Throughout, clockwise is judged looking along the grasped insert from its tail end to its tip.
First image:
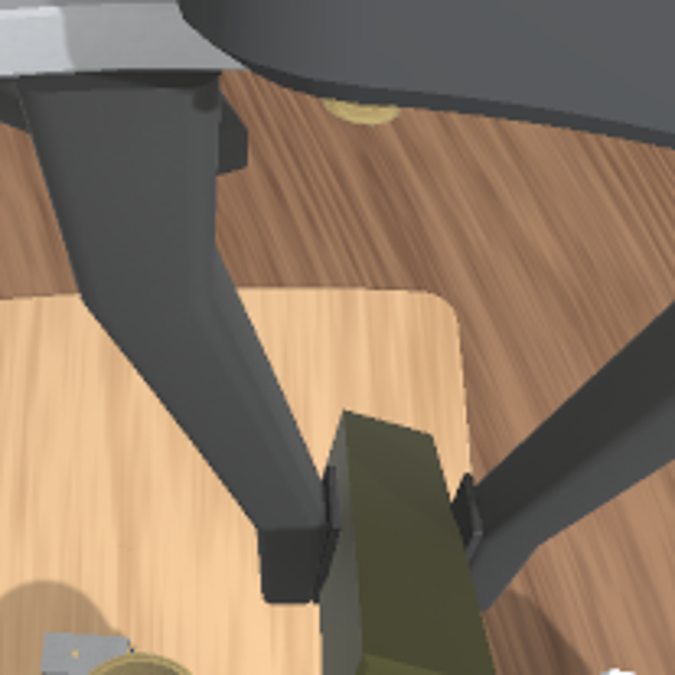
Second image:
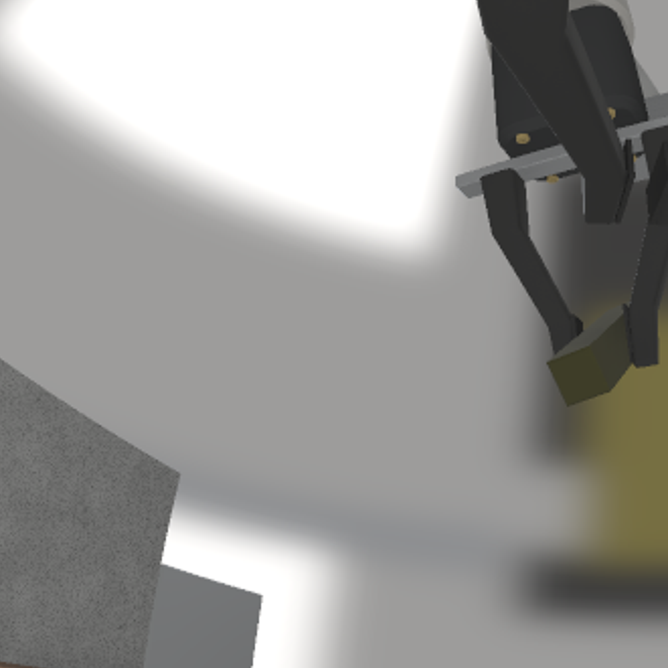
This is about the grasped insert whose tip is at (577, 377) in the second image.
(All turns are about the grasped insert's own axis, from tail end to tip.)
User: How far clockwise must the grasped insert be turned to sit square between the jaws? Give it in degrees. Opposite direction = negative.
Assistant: -11
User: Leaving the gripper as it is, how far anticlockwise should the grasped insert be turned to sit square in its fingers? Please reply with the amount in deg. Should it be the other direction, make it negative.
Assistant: +11
